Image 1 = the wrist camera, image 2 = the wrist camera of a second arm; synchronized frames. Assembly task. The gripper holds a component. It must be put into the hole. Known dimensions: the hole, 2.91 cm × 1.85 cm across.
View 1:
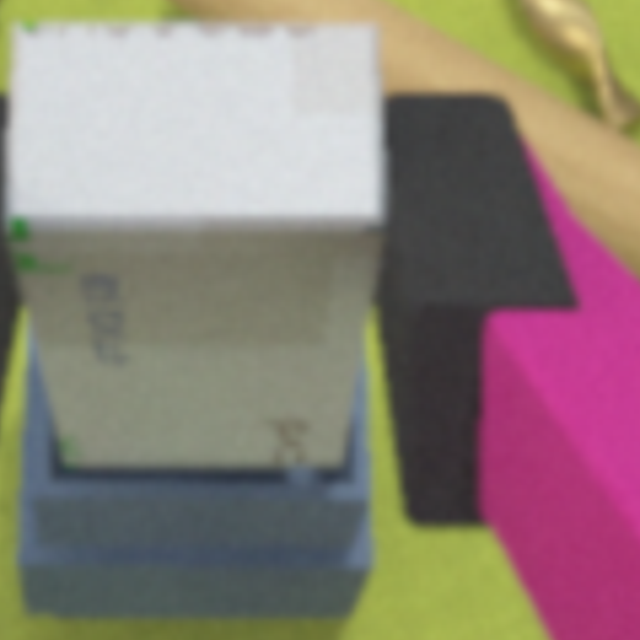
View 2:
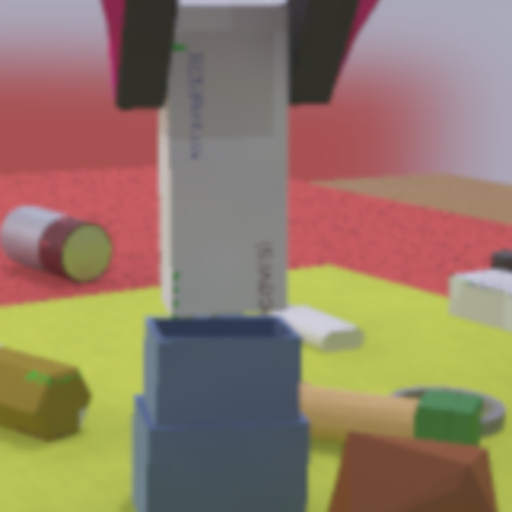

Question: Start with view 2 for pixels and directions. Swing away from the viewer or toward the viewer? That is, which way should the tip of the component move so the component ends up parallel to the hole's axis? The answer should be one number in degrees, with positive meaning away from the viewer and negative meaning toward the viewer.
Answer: -2.3

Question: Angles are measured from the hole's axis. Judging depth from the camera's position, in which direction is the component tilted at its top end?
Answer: Toward the camera's position

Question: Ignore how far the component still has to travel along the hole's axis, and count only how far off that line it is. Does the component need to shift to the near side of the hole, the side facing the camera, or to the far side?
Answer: far

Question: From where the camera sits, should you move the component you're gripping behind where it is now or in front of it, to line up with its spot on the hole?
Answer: Behind

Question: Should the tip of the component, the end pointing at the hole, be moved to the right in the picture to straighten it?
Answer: No

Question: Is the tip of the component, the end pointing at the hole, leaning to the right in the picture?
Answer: Yes

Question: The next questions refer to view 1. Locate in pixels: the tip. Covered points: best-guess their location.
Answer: (204, 386)

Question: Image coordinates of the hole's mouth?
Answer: (202, 386)

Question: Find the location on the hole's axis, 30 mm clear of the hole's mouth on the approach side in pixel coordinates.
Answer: (214, 281)

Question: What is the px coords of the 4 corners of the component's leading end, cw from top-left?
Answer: (77, 315), (331, 315), (334, 458), (73, 458)

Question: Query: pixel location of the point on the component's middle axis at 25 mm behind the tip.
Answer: (201, 306)

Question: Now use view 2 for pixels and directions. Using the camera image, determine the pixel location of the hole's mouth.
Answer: (221, 327)

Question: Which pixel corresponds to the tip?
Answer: (223, 306)

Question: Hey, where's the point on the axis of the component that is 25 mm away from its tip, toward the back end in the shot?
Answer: (222, 195)

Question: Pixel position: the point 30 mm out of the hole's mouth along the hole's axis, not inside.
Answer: (225, 194)

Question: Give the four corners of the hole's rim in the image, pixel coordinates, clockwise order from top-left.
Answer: (151, 318), (275, 315), (294, 336), (163, 339)

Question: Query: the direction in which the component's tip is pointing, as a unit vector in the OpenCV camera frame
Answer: [0.00, 0.98, 0.19]

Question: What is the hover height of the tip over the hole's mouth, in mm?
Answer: 5.1

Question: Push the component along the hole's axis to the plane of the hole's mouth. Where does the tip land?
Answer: (222, 328)

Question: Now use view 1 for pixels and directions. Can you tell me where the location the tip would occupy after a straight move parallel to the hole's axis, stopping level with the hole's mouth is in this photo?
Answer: (202, 401)

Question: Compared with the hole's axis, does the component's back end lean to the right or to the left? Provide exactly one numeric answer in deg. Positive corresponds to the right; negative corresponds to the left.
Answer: -2.2

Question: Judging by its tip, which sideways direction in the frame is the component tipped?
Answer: Right
